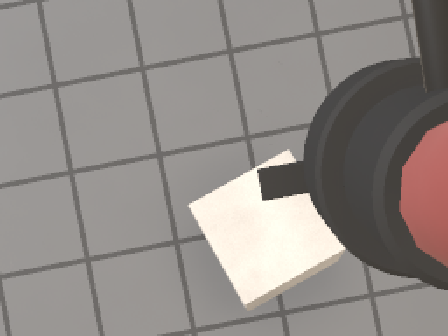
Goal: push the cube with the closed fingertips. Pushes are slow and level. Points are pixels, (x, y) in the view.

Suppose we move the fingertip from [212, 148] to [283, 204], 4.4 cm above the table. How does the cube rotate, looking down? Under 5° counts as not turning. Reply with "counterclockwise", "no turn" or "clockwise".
clockwise
